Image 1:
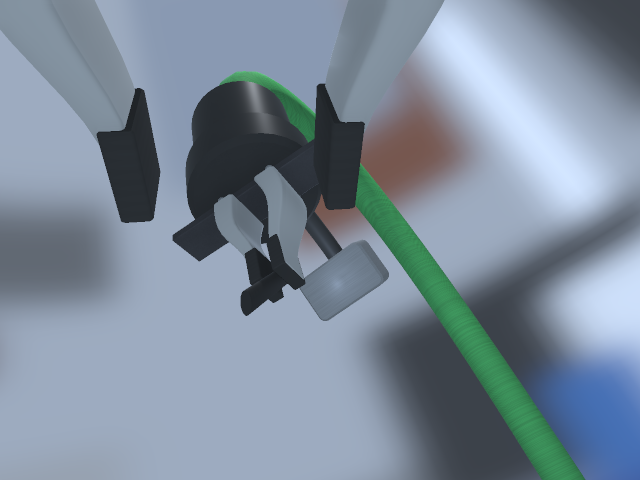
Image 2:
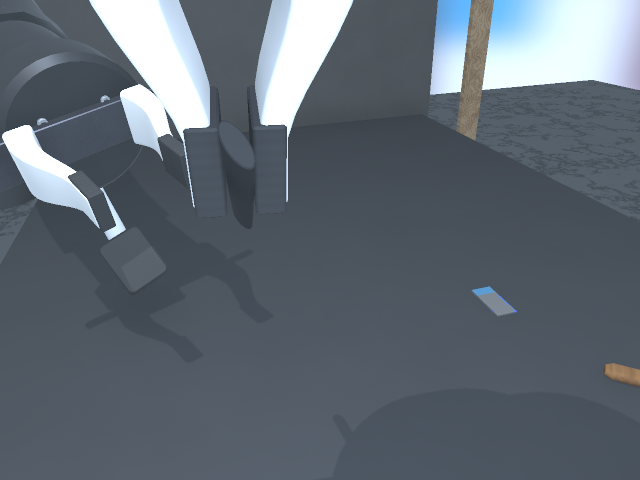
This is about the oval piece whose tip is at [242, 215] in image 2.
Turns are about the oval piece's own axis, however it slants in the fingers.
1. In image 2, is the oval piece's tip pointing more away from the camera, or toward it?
away
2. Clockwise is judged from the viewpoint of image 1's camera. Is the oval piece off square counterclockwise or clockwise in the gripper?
clockwise
